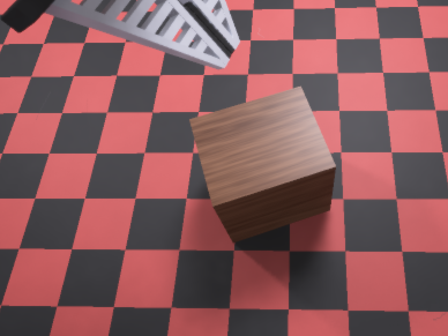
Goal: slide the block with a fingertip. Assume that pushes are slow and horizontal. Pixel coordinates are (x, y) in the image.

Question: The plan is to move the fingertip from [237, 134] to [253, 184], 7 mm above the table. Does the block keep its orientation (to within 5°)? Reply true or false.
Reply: false

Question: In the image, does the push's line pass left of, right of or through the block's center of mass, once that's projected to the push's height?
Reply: Left of it

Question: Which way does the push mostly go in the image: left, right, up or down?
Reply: down
